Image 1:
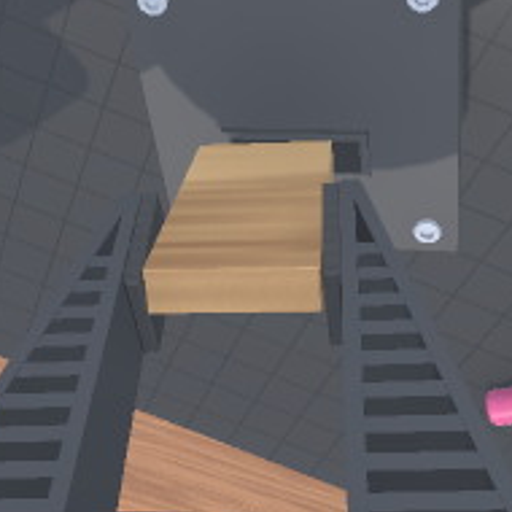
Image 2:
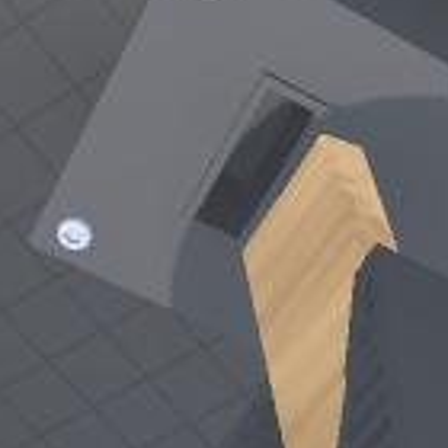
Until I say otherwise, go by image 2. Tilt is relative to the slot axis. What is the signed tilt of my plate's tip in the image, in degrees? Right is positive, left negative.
-14°
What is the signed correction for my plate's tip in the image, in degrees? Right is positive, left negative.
14°
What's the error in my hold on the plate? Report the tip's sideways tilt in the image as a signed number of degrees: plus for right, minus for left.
-14°
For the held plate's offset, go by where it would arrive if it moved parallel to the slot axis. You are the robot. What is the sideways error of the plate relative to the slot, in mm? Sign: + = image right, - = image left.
+7.0 mm
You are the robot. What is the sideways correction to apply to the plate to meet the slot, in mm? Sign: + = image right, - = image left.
-7.0 mm
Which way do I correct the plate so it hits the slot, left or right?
left
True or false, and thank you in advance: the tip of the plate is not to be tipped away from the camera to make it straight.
False
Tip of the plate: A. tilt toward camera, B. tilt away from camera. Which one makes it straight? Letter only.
B
